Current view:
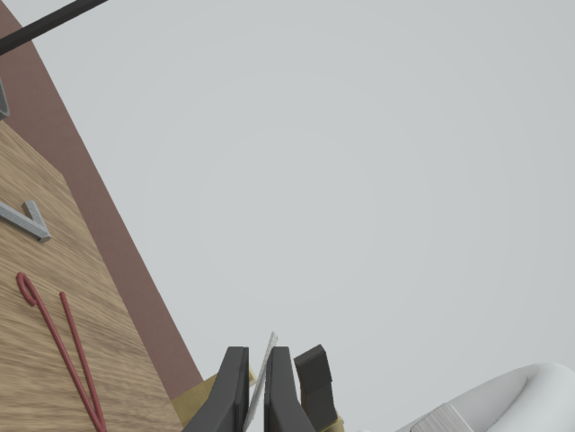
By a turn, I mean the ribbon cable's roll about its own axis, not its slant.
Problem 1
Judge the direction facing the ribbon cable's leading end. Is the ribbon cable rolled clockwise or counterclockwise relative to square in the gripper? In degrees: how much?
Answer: counterclockwise, 17 degrees

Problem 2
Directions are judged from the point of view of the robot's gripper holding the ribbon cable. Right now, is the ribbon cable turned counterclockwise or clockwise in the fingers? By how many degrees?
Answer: clockwise, 17 degrees

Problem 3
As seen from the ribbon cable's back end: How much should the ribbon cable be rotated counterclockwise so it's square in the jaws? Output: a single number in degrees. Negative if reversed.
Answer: 17
